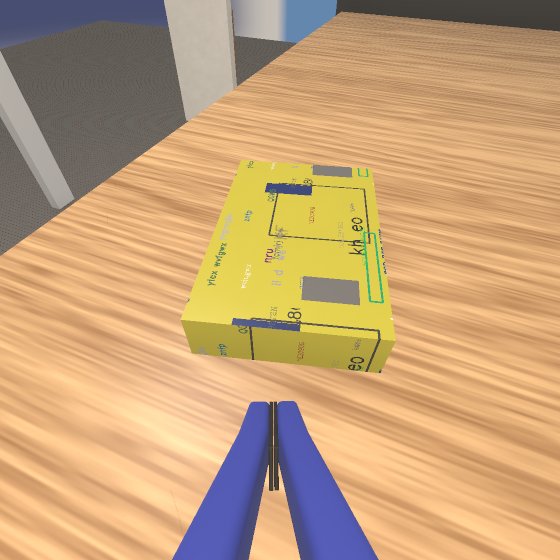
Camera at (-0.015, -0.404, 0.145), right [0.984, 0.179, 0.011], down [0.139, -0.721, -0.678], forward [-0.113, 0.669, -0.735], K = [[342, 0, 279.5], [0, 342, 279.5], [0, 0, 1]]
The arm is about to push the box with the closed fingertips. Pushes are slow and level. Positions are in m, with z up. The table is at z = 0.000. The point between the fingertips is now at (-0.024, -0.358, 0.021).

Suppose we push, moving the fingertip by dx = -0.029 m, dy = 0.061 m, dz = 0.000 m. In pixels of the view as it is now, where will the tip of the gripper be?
(238, 282)

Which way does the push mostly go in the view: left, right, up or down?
up

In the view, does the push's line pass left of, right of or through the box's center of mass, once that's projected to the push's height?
Left of it

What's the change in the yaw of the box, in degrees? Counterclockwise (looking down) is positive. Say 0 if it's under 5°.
-12

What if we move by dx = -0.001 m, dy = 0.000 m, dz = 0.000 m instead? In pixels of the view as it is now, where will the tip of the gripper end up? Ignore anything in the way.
(270, 417)

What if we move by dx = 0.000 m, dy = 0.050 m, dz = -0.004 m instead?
(293, 315)
